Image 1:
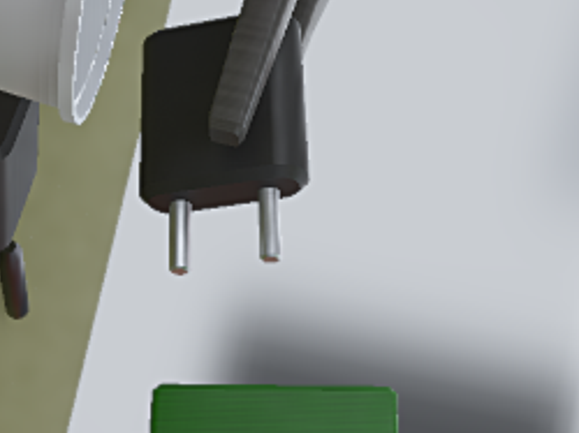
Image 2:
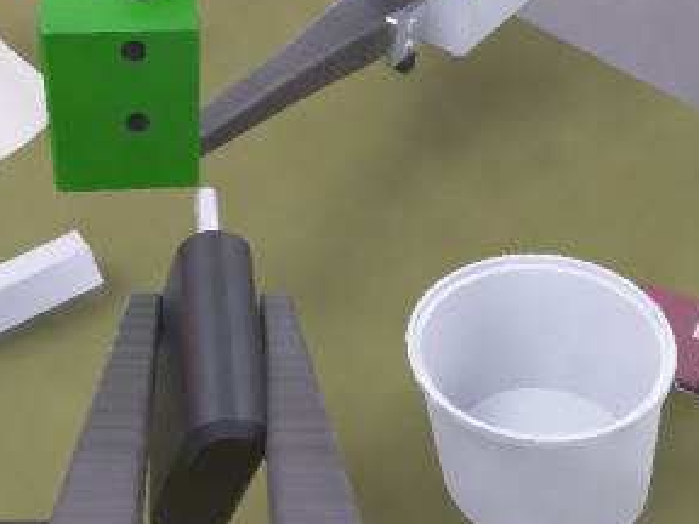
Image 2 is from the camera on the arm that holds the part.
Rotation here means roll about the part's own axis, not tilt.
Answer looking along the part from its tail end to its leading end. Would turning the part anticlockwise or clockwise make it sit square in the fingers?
anticlockwise

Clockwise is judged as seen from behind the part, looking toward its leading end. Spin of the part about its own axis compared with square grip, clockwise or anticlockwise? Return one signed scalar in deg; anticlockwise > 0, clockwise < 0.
-14
